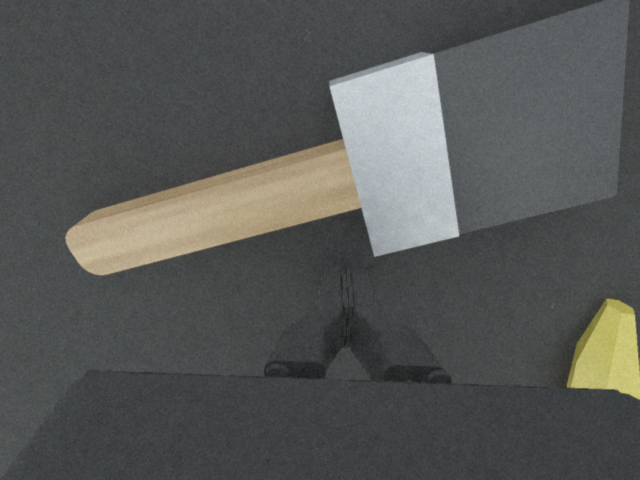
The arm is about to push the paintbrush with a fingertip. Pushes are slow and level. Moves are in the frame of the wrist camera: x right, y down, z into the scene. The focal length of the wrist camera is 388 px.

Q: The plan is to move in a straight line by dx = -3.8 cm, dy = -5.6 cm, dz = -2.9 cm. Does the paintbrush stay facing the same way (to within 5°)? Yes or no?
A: No

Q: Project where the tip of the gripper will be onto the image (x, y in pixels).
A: (207, 88)

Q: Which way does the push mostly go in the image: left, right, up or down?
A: up
